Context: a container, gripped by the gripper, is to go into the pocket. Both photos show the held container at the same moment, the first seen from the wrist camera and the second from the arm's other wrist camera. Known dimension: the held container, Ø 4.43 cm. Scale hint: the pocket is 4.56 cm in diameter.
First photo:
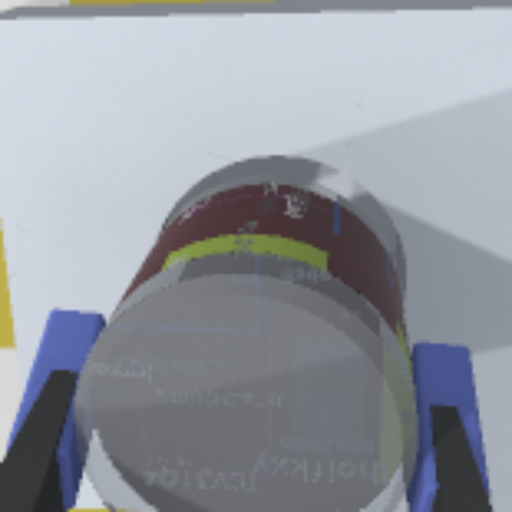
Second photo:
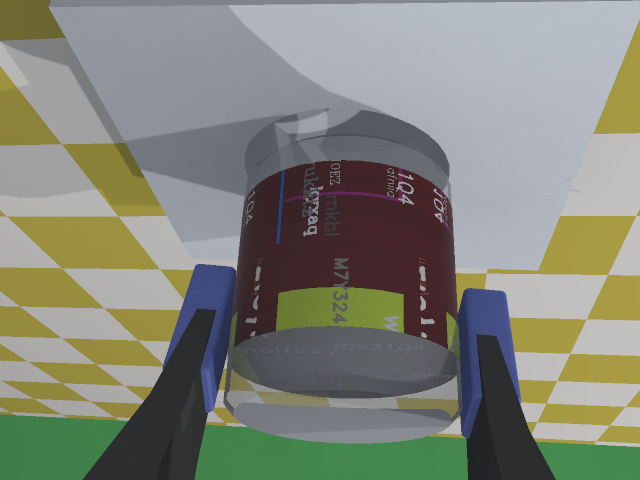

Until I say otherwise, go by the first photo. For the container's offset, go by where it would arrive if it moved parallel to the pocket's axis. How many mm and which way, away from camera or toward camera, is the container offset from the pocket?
1 mm away from the camera.
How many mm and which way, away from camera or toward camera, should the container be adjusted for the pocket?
1 mm toward the camera.
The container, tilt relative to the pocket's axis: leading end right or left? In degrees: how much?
right, 2.5°
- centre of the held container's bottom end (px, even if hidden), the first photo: [272, 295]
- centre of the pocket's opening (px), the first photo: [277, 280]
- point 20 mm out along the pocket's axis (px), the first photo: [273, 325]
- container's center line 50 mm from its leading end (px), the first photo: [240, 441]
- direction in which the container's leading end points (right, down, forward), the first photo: [0.13, -0.35, 0.93]
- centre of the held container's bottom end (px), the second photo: [347, 188]
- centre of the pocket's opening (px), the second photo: [345, 172]
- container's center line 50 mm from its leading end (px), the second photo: [341, 417]
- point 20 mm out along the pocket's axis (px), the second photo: [339, 252]
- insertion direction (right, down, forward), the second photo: [0.08, -0.88, 0.46]
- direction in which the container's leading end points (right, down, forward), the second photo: [0.04, -0.88, 0.46]
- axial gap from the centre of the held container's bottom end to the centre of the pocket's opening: 5 mm
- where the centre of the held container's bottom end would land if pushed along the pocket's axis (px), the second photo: [349, 170]
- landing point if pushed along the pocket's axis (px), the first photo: [273, 285]
